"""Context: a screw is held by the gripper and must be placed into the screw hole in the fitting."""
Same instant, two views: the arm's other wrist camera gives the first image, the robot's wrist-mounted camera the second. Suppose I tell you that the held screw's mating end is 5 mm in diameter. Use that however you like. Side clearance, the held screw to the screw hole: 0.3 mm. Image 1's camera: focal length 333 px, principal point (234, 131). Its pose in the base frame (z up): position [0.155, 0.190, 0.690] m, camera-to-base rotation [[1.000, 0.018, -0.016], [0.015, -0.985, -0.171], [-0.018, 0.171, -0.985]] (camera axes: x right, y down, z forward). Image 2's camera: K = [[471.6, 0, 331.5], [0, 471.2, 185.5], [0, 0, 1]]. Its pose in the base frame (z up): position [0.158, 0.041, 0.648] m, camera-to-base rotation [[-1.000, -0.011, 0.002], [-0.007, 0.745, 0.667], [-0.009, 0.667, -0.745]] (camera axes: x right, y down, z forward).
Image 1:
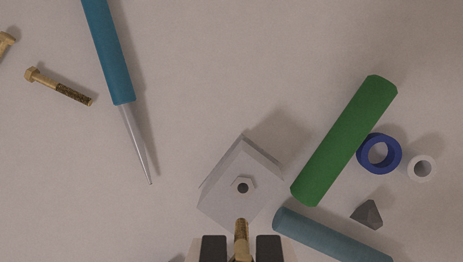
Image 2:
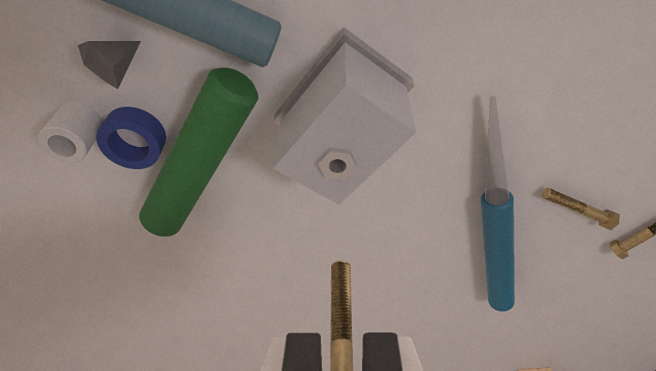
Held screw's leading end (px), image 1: (241, 223)
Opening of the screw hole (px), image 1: (242, 188)
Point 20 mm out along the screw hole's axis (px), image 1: (243, 203)
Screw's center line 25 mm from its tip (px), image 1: (241, 252)
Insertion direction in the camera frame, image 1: [0.02, -0.17, 0.99]
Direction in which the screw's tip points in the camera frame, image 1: [0.02, -0.07, 1.00]
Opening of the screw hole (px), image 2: (337, 166)
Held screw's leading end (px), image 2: (340, 265)
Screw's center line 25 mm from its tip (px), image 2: (341, 365)
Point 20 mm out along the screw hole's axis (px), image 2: (337, 211)
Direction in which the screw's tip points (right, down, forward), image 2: [0.01, -0.74, 0.67]
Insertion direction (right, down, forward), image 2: [0.01, -0.67, 0.74]
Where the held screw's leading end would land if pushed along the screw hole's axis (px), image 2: (340, 165)
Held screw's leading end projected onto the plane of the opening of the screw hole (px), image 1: (241, 188)

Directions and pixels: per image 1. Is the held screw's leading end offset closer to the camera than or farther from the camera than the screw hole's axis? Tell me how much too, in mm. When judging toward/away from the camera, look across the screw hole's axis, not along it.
Farther, 0.1 mm

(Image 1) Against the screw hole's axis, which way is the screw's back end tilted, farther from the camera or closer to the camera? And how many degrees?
Closer, 6°

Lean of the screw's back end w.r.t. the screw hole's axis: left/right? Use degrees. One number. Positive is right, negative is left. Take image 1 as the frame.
0
